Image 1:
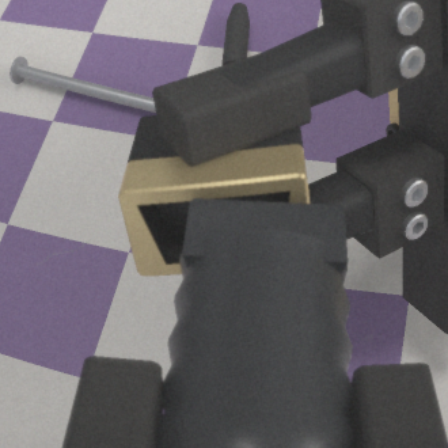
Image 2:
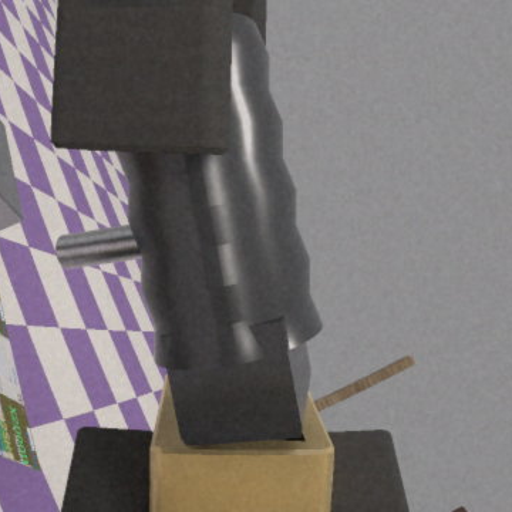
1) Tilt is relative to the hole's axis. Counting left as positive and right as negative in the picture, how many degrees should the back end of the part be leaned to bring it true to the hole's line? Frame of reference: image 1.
-2°

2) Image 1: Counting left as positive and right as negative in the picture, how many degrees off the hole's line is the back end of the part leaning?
2°

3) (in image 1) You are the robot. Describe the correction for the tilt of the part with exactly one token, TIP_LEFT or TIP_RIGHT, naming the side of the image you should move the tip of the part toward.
TIP_LEFT

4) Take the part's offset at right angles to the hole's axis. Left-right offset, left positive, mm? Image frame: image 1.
-7.0 mm

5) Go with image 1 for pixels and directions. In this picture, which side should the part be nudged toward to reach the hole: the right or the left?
It should be nudged toward the left.

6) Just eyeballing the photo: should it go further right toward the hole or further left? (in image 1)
It should go further left.

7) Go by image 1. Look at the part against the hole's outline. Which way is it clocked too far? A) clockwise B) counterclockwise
A

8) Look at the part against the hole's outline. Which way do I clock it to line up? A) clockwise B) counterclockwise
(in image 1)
B

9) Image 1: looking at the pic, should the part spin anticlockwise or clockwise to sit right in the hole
anticlockwise

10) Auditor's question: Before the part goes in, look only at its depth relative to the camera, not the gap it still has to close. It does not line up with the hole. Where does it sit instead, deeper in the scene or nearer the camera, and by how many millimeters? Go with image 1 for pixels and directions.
Nearer the camera, 2.2 mm

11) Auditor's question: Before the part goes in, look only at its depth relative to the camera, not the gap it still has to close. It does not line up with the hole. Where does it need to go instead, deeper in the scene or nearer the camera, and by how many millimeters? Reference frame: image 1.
Deeper in the scene, 2.2 mm

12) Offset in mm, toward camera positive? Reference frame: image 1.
2.2 mm

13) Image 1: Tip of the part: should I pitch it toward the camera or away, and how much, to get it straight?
Away, 12°

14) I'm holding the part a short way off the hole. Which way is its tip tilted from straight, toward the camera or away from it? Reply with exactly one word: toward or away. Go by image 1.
toward
